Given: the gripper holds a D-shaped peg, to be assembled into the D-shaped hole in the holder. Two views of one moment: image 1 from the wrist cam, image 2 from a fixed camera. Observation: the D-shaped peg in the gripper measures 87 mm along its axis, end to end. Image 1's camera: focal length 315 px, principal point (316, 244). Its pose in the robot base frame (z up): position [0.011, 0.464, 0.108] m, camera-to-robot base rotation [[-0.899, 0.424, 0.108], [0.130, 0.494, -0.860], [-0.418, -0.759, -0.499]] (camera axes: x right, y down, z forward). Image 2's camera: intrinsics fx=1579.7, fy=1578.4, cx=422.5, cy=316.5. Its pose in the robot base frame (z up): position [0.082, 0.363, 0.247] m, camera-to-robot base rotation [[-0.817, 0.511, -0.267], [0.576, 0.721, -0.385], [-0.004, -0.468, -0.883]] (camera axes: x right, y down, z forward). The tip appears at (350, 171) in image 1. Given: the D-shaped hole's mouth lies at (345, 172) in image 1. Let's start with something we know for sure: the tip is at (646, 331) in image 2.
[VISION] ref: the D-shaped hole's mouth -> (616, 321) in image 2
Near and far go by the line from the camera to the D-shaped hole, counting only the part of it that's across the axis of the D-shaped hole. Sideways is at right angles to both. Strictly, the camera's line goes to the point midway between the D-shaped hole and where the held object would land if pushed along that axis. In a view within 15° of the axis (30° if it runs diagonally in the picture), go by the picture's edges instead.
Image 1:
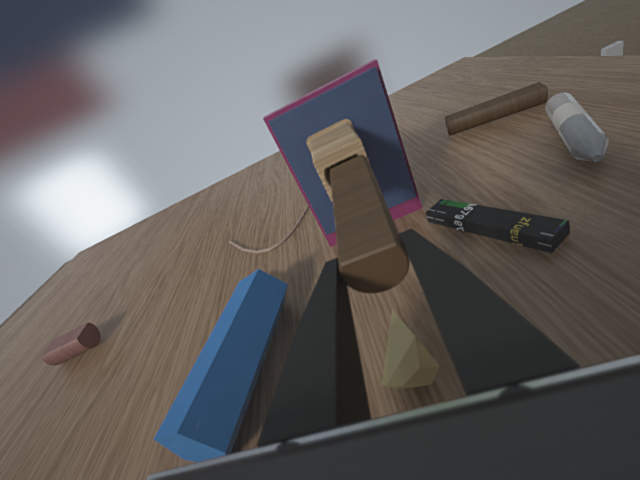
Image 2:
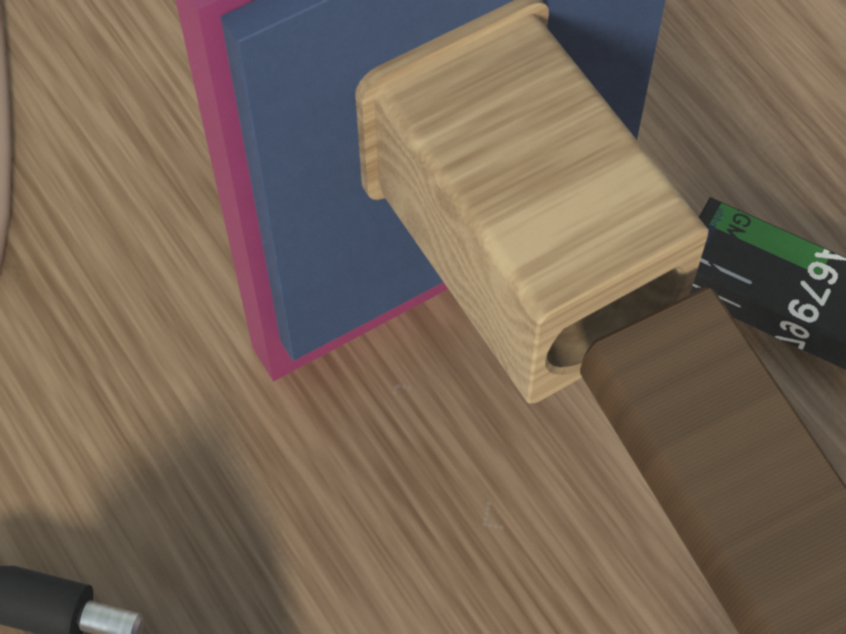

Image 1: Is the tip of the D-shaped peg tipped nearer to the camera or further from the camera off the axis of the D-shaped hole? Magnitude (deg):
0°
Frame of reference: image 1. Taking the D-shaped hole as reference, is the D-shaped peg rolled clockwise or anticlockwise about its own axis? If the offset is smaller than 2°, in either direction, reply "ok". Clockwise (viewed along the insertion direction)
ok
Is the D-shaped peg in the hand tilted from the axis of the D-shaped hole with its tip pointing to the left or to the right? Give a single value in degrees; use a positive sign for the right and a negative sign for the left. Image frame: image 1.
4
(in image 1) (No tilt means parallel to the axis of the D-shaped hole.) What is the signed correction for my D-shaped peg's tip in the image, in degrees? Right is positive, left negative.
-4°
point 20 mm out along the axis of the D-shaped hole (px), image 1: (351, 184)
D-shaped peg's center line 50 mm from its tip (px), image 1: (360, 214)
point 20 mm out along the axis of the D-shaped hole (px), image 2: (696, 429)
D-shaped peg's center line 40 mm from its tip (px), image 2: (798, 568)
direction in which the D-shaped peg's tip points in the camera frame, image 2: [-0.45, -0.79, 0.41]
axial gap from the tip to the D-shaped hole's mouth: 0.0039 m
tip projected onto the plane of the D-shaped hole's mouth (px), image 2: (631, 311)
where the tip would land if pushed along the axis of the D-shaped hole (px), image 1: (349, 169)
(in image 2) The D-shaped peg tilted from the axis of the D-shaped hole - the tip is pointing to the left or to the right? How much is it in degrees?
right, 4°
